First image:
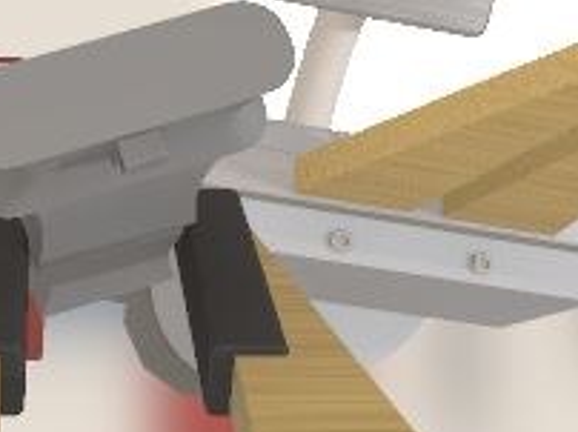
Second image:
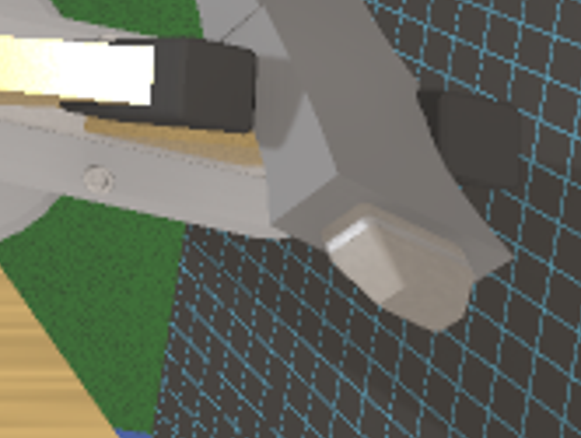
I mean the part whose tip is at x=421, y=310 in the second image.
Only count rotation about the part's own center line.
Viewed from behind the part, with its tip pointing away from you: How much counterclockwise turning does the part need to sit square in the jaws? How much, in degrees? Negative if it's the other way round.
-17
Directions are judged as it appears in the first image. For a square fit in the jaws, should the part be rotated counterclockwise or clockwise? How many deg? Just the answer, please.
Clockwise, 17°
